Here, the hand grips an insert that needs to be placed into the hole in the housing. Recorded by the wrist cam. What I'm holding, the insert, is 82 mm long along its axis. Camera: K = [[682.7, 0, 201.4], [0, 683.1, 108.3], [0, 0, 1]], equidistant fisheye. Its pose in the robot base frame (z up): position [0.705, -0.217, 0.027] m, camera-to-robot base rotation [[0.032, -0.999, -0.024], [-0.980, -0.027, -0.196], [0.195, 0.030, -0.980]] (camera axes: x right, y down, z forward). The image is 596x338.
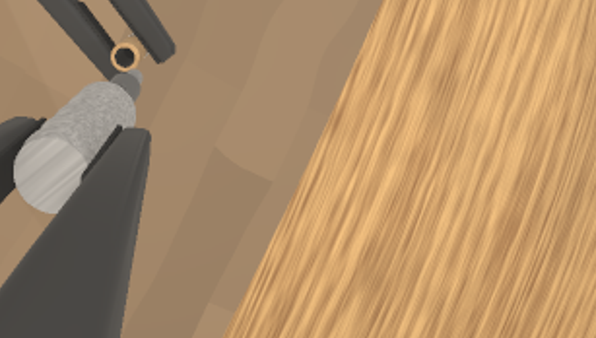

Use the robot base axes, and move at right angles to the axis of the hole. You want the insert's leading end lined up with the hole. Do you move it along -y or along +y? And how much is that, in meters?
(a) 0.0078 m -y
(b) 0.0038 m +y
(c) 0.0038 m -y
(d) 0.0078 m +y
b

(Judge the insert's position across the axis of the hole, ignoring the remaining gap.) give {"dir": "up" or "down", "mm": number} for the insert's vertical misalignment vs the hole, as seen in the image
{"dir": "down", "mm": 4.8}

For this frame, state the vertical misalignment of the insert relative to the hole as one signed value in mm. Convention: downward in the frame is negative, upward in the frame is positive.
-4.8 mm

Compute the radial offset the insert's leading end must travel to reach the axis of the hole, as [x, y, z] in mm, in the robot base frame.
[4.7, 3.8, 0.0]

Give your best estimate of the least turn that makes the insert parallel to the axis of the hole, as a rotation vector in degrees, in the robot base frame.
[1, 1, 0]

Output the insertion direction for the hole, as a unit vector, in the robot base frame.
[0.21, -0.25, -0.95]

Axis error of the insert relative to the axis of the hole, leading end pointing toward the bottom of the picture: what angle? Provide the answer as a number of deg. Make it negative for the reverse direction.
-1

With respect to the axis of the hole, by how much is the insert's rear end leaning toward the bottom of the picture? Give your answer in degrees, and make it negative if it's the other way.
1

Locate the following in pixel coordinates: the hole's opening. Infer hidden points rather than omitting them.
(124, 57)

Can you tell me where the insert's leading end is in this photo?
(134, 77)

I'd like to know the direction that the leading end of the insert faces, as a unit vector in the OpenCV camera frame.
[0.08, -0.25, 0.97]

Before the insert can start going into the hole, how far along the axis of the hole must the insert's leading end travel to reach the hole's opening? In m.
Hard to tell when looking along the axis: roughly 0.0010 to 0.0220 m. A look from the side would settle it.

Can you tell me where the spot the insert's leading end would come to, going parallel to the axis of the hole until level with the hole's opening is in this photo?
(137, 73)
